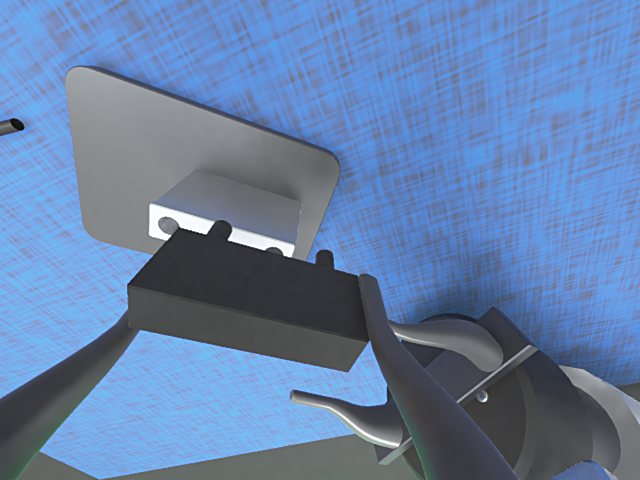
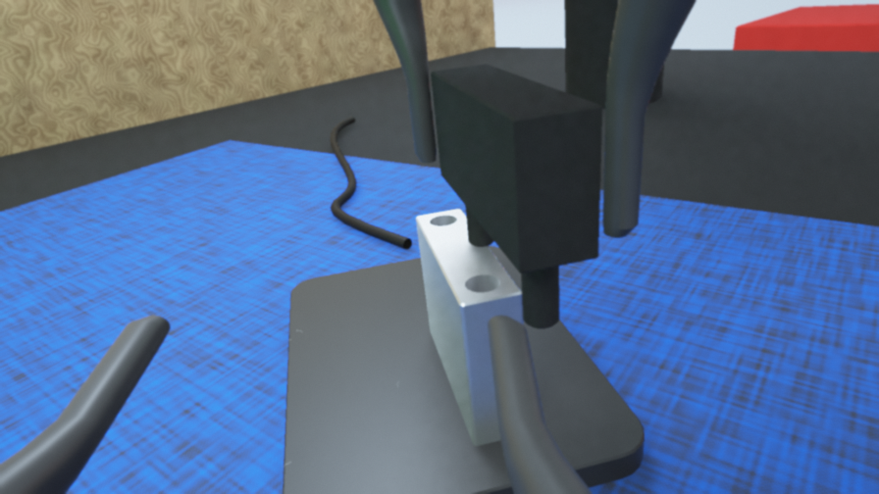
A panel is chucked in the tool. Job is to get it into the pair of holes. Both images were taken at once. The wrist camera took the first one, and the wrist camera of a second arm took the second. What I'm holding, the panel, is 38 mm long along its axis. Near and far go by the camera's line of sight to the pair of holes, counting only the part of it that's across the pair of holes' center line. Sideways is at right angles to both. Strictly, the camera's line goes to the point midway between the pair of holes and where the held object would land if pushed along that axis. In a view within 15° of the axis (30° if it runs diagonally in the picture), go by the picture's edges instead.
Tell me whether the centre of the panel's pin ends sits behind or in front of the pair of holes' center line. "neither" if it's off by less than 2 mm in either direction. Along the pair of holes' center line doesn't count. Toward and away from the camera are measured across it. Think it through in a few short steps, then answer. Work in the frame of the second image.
The second image: leading end at [507, 275], pair of holes at [460, 248]
The first image: leading end at [275, 242], pair of holes at [223, 241]
Let g be the gap along the axis, d the offset away from the second image's camera, and s the offset to the right in the second image
s ≈ 9.7 mm
In the second image it looks -6.5 mm out along the axis: 0.9 g + 0.44 d - 0.02 s = -6.5
In the first image it looks 15.0 mm across the axis (right is positive): -1.0 d = 15.0
Solving: g = 0.3 mm, d = -15.0 mm
=> in front
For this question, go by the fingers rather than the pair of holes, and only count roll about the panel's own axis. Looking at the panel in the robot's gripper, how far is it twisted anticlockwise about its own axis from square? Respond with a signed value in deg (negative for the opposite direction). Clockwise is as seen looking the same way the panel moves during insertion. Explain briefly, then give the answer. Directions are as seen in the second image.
Across its leading end, its midline runs from [493, 278] to [521, 273]
Square in the fingers, that would run from [495, 280] to [519, 271]
So it's rolled about 19° clockwise
=> -19
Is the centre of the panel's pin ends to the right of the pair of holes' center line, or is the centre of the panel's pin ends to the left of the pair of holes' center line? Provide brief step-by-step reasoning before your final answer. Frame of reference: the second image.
Leading end at [507, 275], pair of holes at [460, 248]
Gap along the axis ≈ 0.2 mm
Pushed straight in, it lands at [507, 276]
Its miss has a component of 44.7 px to the right
Scale that way ≈ 4.62 px/mm
Offset = 44.7 / 4.62 = 9.7 mm
=> right
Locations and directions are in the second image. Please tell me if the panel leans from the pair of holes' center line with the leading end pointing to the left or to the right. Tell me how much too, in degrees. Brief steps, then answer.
Leading end at [507, 275]
30 mm back along its center line: [499, 131]
If it were straight, that would be at [499, 131]
The difference has a component of 0.0 px to the right
At about 5.56 px/mm, that's 0.0 / 5.56 = 0.0 mm
Its rear end leans asin(0.0 / 30) = 0° that way
=> 0°
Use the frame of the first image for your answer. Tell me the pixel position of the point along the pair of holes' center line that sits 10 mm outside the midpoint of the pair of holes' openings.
[213, 258]
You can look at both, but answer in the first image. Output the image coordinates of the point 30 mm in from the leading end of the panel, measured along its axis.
[258, 307]
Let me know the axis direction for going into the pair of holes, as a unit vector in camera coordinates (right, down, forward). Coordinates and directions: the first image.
[0.00, -0.53, 0.85]
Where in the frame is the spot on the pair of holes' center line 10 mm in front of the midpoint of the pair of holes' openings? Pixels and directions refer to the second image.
[456, 207]
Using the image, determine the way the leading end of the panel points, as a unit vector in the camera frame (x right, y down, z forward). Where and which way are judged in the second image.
[0.10, 0.90, 0.43]
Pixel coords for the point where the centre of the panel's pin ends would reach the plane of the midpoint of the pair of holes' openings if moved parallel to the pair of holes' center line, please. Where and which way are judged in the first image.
[275, 241]
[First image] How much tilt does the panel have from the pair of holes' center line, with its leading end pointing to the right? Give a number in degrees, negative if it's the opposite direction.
0
